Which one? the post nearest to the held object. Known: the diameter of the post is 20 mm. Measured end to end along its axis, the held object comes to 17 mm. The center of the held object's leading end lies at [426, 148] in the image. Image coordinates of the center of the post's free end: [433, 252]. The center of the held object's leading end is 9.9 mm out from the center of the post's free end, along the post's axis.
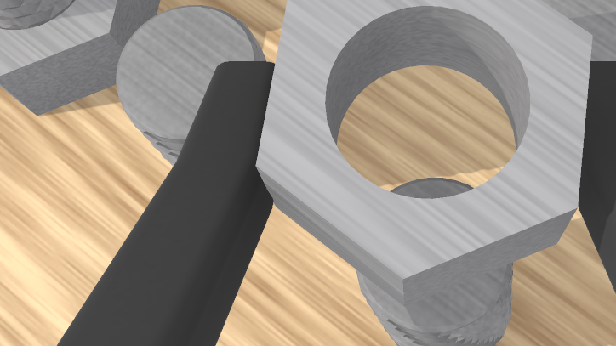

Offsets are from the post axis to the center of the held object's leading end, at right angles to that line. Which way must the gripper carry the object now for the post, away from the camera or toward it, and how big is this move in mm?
Toward the camera, 10 mm.

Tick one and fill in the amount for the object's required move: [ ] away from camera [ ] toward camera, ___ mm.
Toward camera, 10 mm

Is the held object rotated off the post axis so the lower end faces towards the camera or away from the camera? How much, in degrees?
2° away

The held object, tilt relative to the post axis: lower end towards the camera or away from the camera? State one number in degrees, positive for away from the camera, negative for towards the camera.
2

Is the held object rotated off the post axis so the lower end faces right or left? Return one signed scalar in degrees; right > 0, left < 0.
-4

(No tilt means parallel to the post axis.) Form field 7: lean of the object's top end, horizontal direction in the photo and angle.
Right, 4°
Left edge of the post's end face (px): [360, 268]
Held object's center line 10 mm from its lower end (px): [427, 121]
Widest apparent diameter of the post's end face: 149 px
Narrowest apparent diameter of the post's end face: 145 px
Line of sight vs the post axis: 13°
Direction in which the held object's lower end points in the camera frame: [0.00, 0.34, 0.94]
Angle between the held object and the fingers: 59°
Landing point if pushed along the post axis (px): [431, 173]
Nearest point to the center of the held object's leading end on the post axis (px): [428, 232]
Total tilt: 4°
